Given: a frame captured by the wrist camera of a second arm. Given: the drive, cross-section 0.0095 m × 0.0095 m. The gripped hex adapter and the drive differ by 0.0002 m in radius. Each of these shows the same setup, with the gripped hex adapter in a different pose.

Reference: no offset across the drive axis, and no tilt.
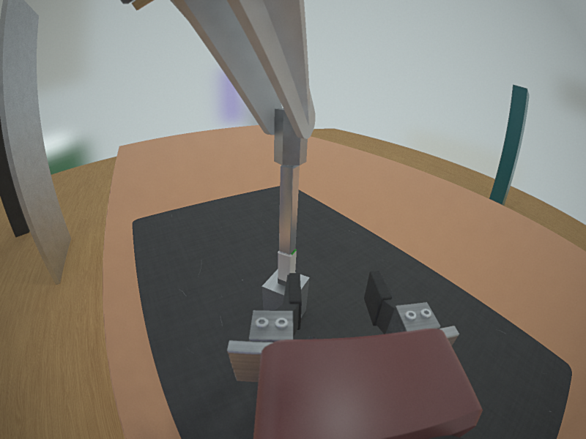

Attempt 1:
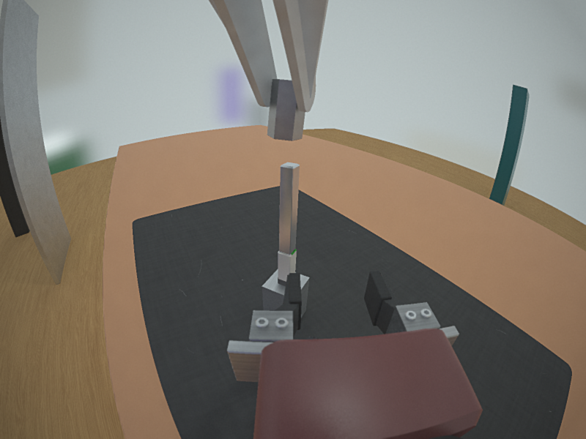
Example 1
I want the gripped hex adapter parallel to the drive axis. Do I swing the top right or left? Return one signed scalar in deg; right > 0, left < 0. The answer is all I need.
-4

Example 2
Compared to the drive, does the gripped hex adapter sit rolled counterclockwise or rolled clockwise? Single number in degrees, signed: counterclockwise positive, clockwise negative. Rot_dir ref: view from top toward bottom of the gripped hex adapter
-7

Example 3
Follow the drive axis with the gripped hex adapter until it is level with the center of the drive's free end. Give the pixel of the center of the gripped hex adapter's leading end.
[283, 167]

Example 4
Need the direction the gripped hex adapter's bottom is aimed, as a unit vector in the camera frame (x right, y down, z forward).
[-0.10, 0.85, 0.51]

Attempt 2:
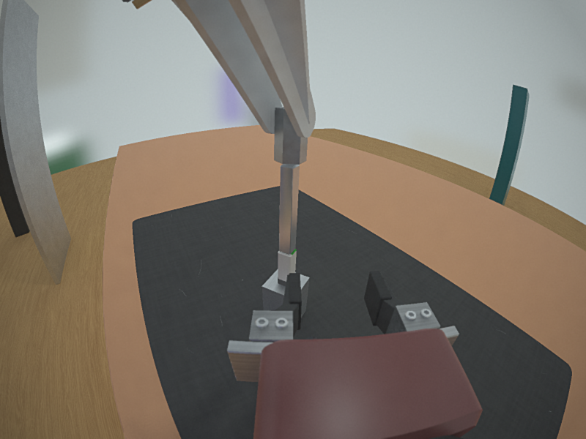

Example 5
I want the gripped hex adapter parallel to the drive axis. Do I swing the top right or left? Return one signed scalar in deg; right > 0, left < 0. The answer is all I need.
0

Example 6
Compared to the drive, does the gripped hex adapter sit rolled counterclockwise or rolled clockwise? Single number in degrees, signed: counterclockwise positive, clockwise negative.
0

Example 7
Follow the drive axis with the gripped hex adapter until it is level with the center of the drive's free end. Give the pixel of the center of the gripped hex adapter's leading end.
[290, 164]

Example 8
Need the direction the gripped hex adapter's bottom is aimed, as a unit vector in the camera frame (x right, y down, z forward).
[-0.04, 0.87, 0.49]
